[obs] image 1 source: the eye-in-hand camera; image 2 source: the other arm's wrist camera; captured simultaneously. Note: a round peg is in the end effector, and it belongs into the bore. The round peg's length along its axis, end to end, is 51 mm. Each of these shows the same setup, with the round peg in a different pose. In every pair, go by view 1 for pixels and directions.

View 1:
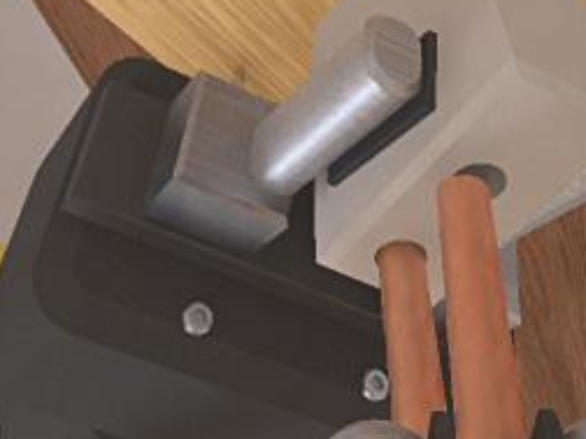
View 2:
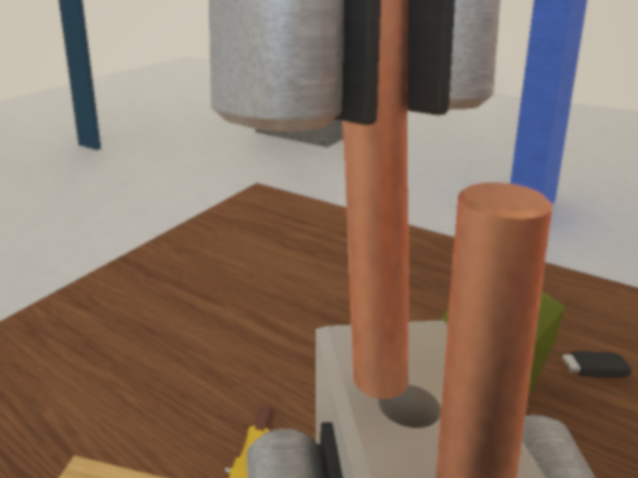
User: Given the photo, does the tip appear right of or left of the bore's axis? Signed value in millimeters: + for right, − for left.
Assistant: -2
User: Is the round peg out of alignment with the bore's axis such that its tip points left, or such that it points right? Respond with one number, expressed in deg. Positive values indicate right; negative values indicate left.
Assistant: 4
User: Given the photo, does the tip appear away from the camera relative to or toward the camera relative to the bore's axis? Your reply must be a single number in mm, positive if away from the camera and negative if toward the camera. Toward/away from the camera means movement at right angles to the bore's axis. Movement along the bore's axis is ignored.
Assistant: -3
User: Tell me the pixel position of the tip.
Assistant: (462, 191)

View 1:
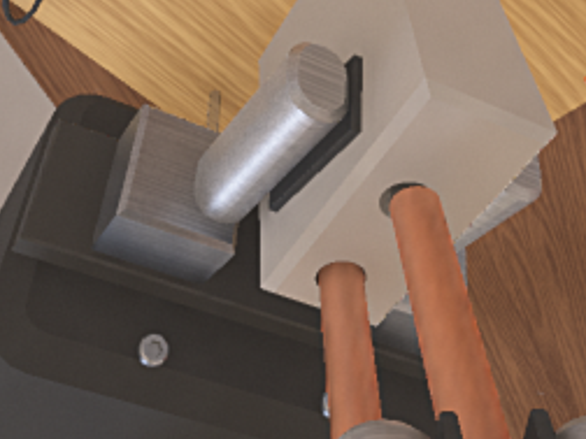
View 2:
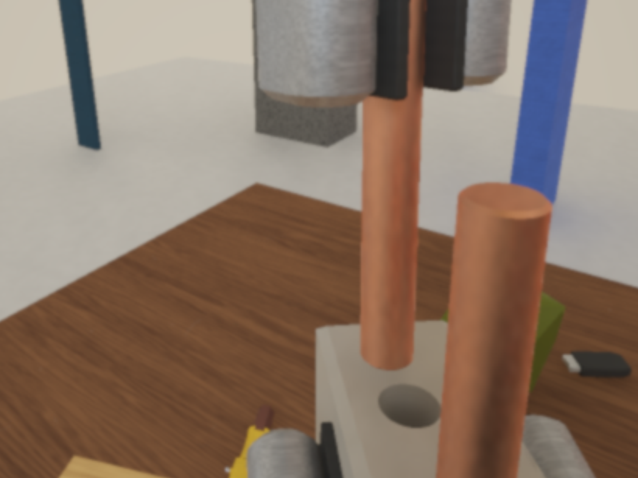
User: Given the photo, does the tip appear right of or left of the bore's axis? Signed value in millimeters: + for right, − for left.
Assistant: 1
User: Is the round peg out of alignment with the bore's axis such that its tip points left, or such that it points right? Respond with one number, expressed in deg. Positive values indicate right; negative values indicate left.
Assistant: -2
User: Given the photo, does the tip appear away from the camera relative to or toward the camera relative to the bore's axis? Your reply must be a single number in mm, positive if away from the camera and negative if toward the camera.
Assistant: -4
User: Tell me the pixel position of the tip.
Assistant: (414, 203)

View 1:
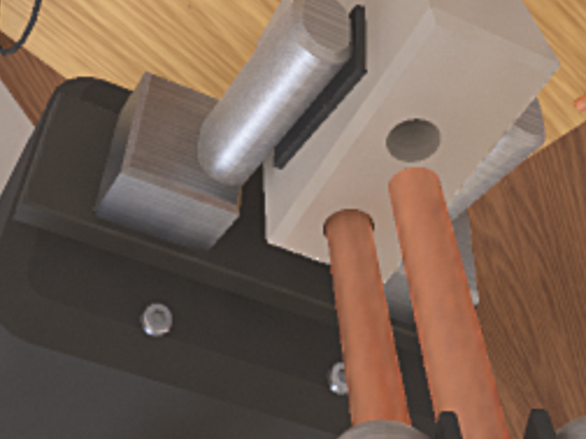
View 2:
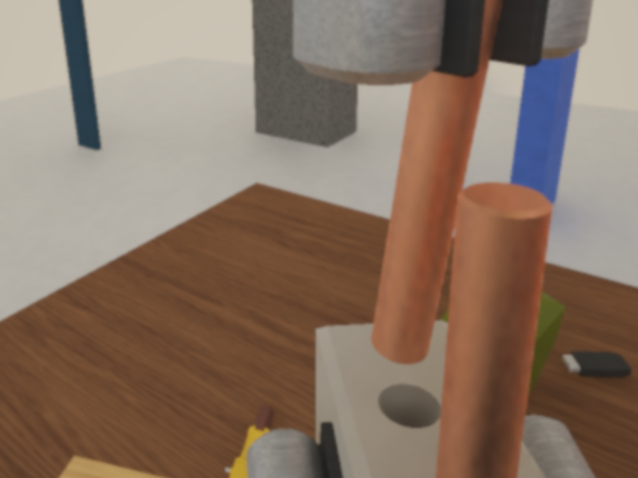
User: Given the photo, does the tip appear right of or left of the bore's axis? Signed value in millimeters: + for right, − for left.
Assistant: -1
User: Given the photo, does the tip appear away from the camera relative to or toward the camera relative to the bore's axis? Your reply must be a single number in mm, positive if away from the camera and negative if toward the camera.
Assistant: -1
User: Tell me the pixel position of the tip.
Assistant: (413, 182)
